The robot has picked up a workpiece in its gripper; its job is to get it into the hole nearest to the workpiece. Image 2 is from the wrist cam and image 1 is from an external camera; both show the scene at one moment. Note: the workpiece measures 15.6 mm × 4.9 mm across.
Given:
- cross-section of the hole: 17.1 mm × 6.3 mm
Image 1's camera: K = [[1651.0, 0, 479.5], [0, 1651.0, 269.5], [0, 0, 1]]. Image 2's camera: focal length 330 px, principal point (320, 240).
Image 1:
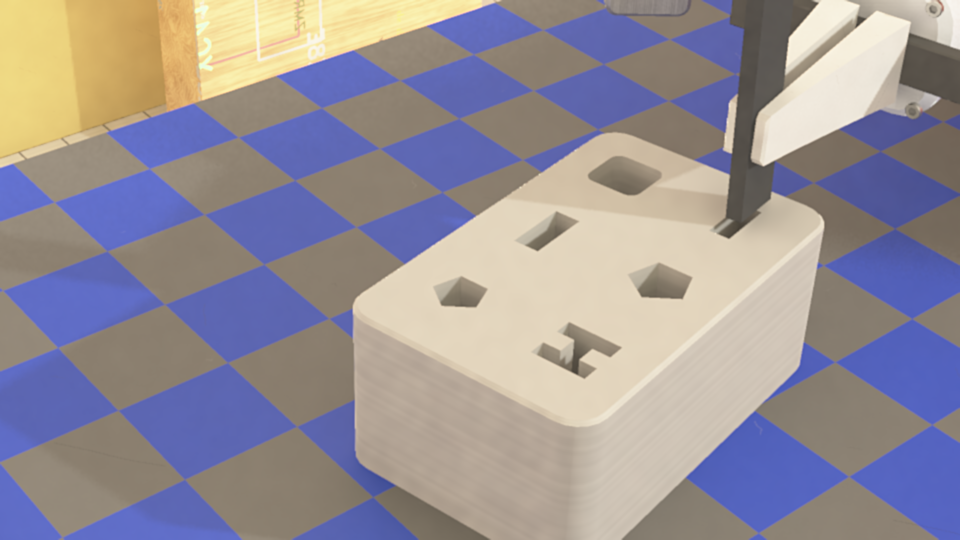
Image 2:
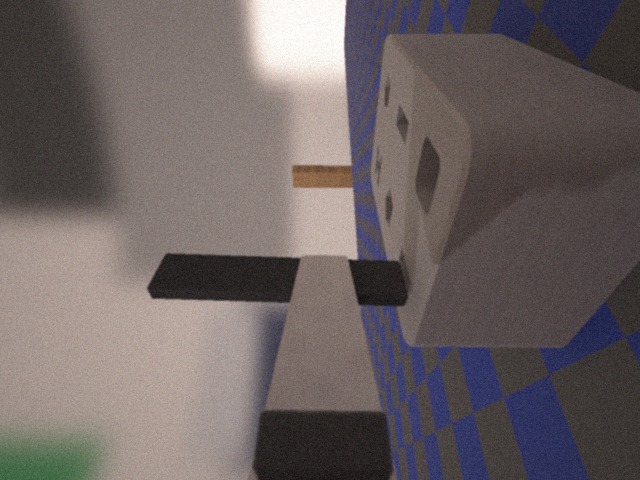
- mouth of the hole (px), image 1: (735, 221)
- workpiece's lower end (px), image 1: (748, 210)
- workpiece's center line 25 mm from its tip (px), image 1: (756, 128)
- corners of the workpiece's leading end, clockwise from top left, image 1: (729, 219), (755, 197), (766, 201), (740, 223)
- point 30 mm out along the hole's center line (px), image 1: (749, 124)
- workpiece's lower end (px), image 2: (402, 282)
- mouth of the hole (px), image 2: (404, 270)
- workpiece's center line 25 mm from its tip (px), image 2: (326, 280)
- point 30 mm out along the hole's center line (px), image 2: (315, 269)
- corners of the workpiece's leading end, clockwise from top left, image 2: (400, 263), (408, 296), (406, 303), (398, 270)
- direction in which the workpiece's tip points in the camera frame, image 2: [1.00, 0.03, 0.01]
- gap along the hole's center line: 1 mm
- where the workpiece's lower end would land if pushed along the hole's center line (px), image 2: (407, 282)
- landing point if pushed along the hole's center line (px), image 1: (747, 214)
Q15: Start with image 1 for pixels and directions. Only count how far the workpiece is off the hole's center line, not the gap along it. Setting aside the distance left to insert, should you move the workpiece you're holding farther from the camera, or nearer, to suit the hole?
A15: Nearer
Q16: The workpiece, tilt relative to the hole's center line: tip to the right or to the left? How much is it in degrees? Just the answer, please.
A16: 2 deg right
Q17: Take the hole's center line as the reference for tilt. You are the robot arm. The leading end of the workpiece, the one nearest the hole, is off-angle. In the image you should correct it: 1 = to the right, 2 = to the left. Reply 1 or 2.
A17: 2
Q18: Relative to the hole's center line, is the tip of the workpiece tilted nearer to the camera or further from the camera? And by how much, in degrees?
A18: 1 deg nearer
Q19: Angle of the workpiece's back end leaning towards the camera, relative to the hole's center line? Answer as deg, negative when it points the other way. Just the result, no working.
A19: -1
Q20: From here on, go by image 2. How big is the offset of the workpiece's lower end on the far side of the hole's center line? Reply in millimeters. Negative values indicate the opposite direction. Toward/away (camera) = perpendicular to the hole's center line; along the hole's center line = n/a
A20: -3
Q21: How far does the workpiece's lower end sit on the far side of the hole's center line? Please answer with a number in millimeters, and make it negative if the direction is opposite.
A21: -3
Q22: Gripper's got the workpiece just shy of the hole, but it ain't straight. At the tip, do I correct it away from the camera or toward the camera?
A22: Toward
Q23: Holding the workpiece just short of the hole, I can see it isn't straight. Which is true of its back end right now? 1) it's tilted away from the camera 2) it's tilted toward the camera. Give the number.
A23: 2
